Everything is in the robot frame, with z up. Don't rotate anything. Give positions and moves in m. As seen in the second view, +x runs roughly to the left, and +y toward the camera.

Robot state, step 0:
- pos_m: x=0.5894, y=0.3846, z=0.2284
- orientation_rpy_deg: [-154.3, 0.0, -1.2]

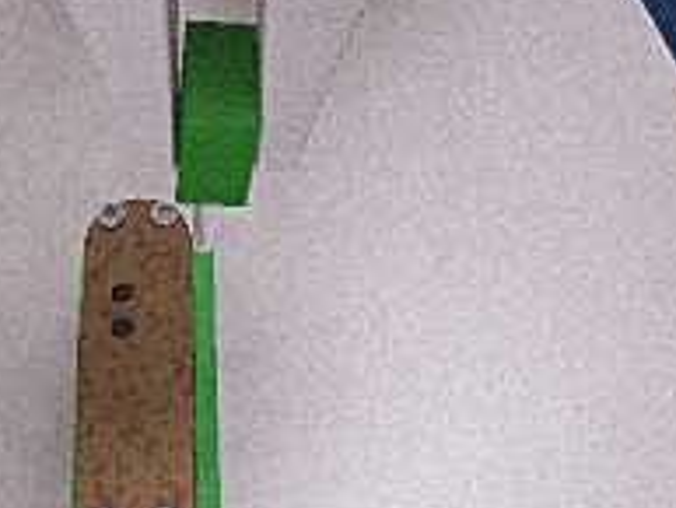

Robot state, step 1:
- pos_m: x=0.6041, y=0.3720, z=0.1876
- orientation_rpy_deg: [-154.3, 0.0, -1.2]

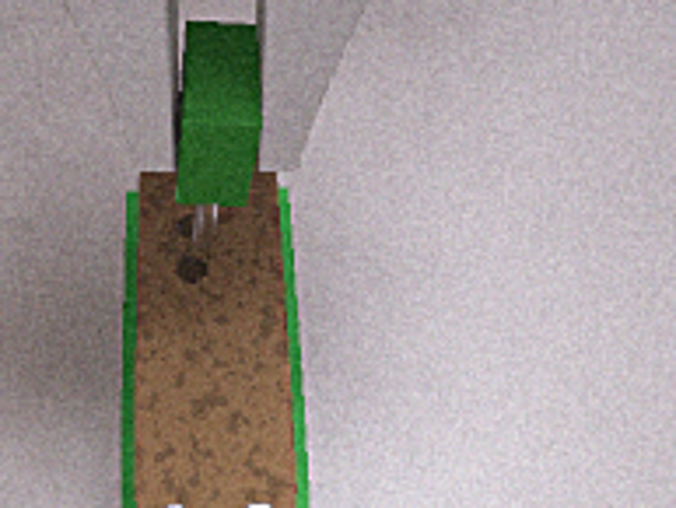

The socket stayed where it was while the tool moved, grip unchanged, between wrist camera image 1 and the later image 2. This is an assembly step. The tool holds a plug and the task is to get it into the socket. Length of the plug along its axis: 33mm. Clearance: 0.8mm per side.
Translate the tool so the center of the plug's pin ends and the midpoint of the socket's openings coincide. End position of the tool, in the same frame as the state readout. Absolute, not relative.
x=0.6058, y=0.3720, z=0.1811
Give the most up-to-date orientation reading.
[-154.3, 0.0, -1.2]
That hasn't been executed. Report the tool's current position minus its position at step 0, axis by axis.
x=0.0147, y=-0.0126, z=-0.0408
